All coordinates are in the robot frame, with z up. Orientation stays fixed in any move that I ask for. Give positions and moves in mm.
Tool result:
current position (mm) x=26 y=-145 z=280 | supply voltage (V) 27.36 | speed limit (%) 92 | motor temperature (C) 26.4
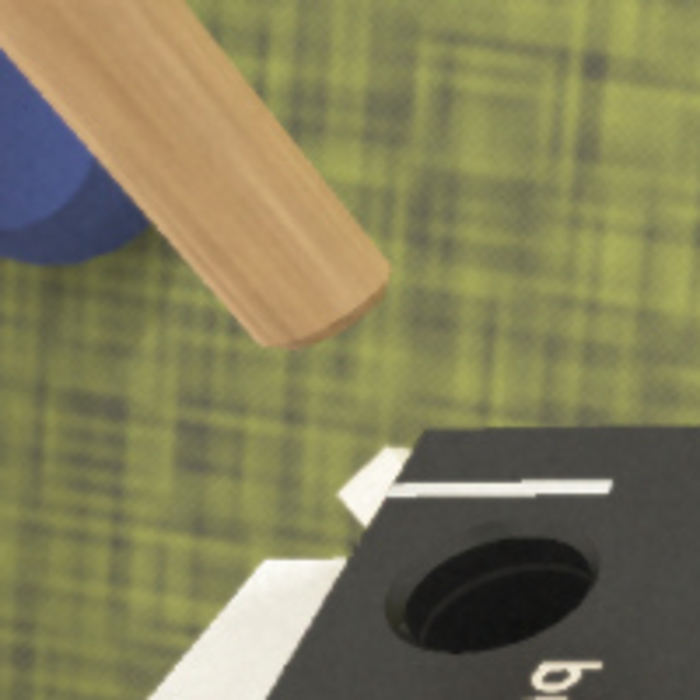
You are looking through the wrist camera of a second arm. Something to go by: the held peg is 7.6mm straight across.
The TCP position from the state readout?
x=26 y=-145 z=280
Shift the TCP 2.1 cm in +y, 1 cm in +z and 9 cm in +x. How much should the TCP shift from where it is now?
x=90 y=21 z=10
